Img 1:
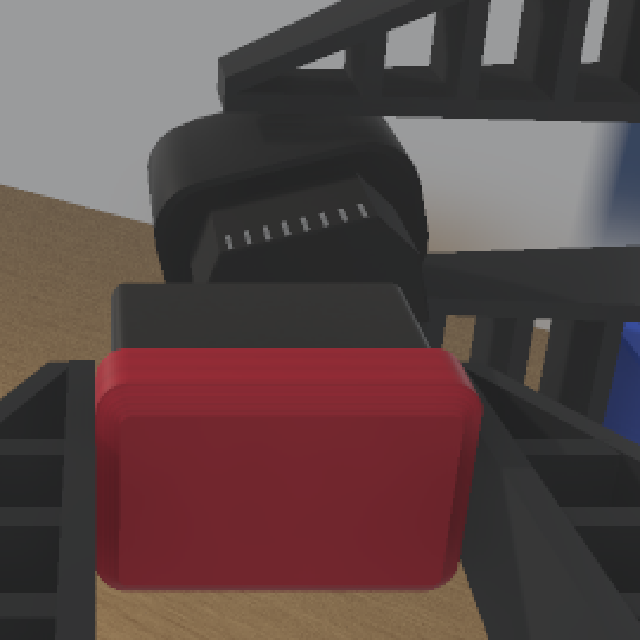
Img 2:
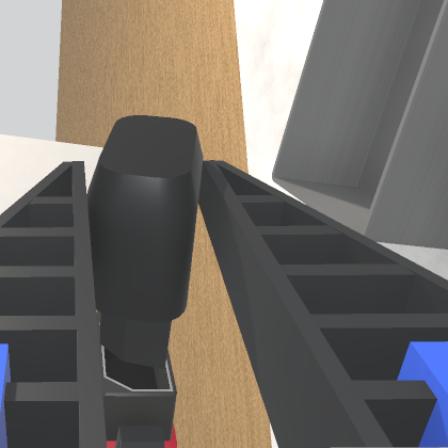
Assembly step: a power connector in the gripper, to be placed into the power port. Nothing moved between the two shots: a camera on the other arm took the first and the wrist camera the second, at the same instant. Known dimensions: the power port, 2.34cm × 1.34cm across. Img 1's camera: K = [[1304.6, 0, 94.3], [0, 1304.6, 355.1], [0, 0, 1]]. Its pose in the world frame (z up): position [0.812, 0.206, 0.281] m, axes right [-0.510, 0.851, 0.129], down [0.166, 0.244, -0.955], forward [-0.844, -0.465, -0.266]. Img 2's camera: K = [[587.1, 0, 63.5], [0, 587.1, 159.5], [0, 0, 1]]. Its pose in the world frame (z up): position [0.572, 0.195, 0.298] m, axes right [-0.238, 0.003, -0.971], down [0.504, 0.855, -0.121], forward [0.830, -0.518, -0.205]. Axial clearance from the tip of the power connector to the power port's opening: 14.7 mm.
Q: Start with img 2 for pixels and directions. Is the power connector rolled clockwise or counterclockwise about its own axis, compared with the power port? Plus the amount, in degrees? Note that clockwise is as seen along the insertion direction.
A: Clockwise, 15°
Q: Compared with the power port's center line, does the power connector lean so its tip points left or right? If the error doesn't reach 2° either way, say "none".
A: none
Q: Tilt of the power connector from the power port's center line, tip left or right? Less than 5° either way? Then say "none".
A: none
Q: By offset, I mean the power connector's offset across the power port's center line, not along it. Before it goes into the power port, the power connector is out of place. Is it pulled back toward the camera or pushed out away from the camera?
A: Pulled back
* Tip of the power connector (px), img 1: (310, 292)
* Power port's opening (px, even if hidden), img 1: (252, 361)
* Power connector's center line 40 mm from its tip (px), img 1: (265, 162)
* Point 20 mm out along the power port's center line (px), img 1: (232, 275)
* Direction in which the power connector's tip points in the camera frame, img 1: [0.00, 0.47, -0.89]
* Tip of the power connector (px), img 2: (138, 322)
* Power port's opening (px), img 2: (133, 348)
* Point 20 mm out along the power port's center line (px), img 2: (138, 279)
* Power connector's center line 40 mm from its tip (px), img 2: (149, 149)
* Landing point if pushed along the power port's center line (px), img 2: (134, 374)
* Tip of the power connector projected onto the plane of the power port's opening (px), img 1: (333, 357)
